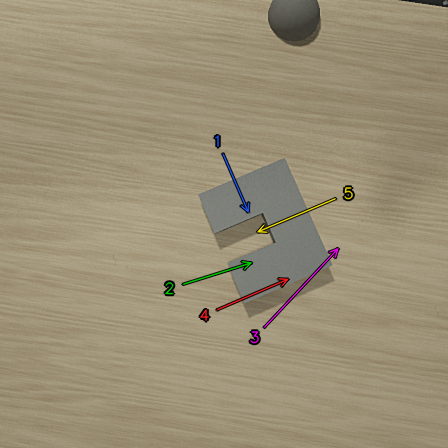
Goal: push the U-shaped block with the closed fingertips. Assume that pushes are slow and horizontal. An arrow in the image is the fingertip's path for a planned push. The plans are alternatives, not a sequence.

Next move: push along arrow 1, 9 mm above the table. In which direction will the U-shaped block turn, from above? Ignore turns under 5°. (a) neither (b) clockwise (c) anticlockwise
c

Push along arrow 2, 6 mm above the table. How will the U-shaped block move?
It slides, and turns counterclockwise by about 20° (seen from above).

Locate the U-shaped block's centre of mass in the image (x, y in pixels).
(267, 228)
